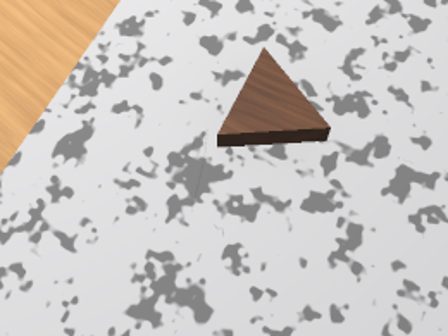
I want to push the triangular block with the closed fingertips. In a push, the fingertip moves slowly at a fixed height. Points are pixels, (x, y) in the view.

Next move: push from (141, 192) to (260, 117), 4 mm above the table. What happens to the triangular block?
It slides along with almost no turn.
